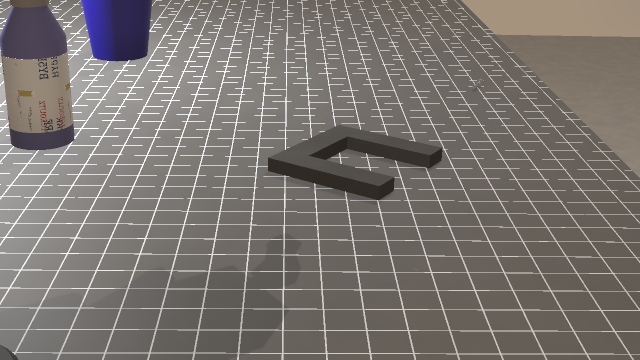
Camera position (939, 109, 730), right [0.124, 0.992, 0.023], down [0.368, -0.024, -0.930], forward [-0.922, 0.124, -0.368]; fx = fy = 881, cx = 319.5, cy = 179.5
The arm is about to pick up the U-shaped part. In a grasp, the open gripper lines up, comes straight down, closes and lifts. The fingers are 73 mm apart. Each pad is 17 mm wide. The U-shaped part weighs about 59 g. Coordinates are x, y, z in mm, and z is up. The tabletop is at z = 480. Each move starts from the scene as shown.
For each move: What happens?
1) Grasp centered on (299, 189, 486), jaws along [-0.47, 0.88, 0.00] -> It's held firmly, and lifts cleanly.
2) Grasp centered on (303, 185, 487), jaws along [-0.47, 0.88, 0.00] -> It's held firmly, and lifts cleanly.
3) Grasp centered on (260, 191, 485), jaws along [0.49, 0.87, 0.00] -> It's held firmly, and lifts cleanly.
